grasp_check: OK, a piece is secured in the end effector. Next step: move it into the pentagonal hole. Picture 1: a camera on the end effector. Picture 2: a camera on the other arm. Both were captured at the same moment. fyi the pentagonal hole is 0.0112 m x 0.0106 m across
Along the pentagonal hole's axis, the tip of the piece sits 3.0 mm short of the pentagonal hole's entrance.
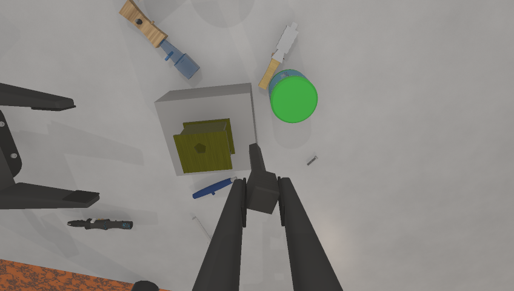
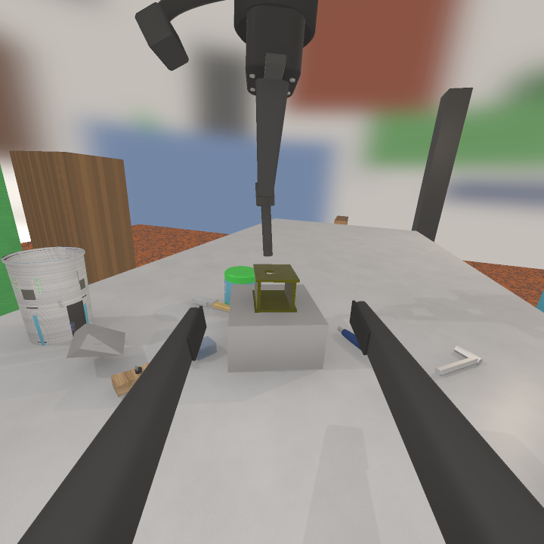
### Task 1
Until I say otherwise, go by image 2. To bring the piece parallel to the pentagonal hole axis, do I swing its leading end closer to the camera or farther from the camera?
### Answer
farther
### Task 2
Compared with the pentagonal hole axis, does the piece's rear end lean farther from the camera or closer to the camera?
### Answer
farther
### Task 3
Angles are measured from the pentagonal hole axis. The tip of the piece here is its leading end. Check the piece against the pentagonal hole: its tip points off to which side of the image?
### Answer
Right
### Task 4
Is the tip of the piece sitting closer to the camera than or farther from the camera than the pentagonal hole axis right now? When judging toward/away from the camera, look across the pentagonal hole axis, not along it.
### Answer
farther
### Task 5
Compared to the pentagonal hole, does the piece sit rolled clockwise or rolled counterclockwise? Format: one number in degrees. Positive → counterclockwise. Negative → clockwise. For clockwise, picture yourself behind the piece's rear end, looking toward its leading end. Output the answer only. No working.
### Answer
-25
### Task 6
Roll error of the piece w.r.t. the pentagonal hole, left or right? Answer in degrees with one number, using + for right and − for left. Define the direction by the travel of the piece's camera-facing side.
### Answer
-25
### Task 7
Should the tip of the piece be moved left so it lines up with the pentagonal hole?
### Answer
no
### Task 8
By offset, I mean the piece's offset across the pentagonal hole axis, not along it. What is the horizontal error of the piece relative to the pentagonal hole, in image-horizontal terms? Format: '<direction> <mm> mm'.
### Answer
left 3 mm
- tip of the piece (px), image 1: (254, 148)
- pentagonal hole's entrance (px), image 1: (200, 148)
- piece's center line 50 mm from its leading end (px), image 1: (259, 176)
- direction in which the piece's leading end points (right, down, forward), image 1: [-0.08, -0.37, 0.93]
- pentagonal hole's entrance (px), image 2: (269, 272)
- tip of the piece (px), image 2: (267, 255)
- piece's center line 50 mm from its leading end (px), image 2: (265, 210)
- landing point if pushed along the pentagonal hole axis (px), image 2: (267, 258)
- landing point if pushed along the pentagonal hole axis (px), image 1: (254, 146)
